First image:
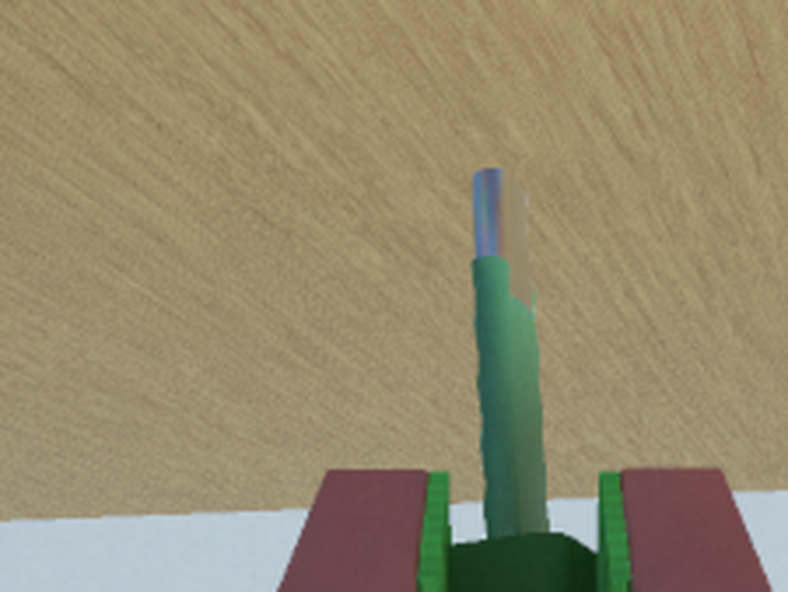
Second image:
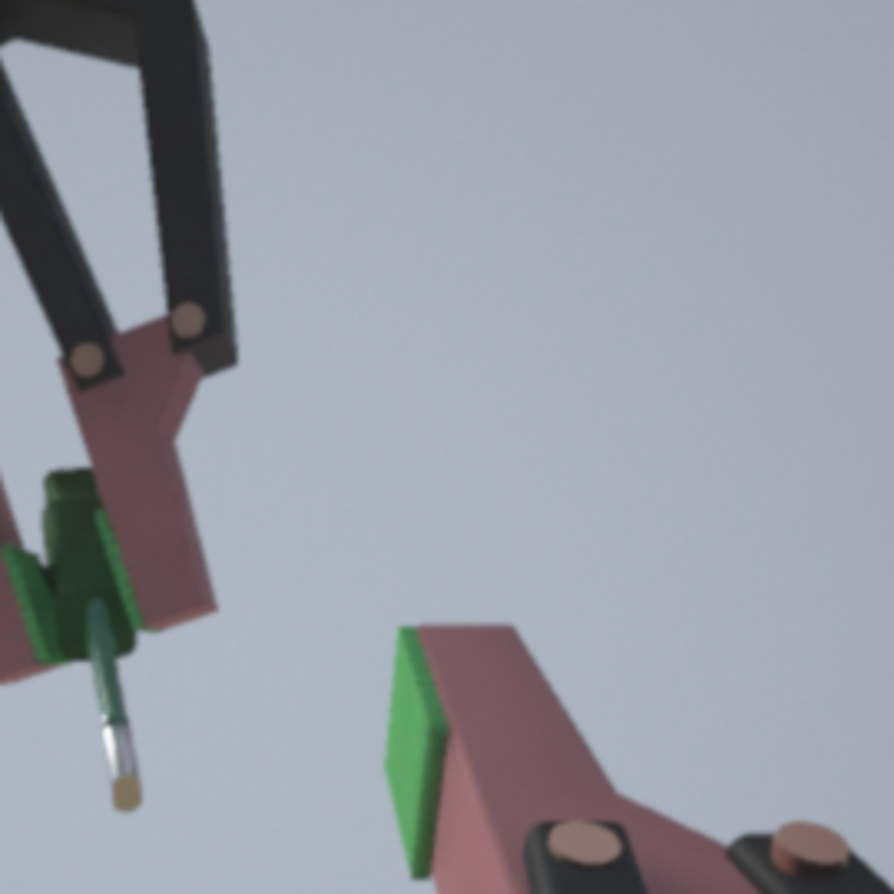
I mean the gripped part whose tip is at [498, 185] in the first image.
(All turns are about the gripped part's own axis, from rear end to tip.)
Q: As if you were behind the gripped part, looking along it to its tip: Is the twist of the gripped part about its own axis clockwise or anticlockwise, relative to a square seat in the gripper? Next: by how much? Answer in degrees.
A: Anticlockwise, 20°
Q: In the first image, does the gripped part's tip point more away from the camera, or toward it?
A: Away
